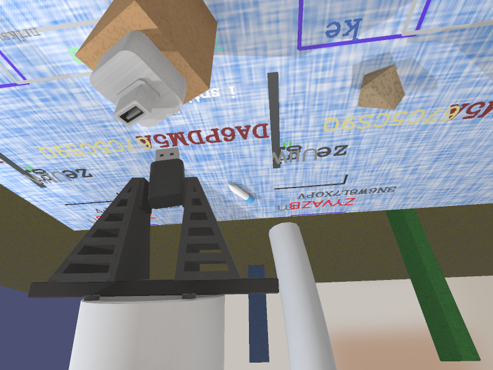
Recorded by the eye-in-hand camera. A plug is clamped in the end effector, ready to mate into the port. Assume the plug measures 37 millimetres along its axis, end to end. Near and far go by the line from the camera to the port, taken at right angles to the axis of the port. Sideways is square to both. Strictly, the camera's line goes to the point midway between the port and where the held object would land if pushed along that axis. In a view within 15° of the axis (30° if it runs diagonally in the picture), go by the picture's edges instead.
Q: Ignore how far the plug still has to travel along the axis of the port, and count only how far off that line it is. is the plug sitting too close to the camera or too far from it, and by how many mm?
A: too far from the camera, 14 mm

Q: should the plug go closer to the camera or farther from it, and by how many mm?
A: closer to the camera, 14 mm

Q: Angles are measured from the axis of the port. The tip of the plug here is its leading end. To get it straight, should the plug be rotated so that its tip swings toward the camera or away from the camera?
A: Toward the camera

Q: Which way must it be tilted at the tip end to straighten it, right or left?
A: right

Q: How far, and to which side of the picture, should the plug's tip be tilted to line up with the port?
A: 6° to the right

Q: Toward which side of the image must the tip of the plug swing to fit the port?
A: Right

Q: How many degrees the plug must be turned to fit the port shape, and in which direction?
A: 33° counterclockwise

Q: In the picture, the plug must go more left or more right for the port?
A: More left

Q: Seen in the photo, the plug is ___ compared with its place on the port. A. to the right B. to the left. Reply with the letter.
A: A

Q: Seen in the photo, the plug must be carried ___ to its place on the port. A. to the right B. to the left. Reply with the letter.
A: B
